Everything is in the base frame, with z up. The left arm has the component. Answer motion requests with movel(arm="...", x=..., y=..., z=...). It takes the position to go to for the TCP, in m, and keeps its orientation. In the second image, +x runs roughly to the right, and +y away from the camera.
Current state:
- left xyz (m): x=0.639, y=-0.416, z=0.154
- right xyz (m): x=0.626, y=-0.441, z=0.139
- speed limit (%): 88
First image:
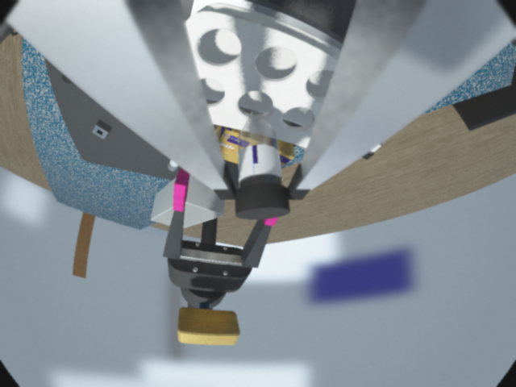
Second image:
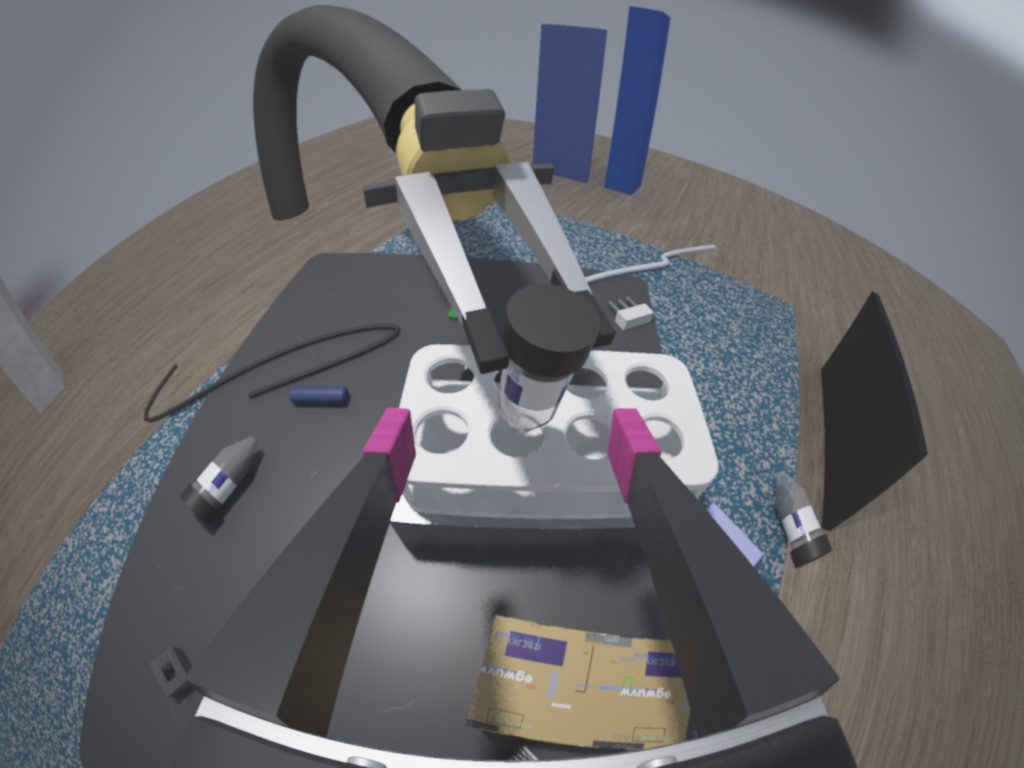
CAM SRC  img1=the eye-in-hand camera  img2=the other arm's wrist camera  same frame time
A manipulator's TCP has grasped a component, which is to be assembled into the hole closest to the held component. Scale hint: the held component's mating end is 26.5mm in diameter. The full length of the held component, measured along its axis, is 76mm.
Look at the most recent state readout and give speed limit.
88%
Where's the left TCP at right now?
x=0.639, y=-0.416, z=0.154
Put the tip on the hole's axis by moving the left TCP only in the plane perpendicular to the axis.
movel(arm="left", x=0.638, y=-0.414, z=0.154)
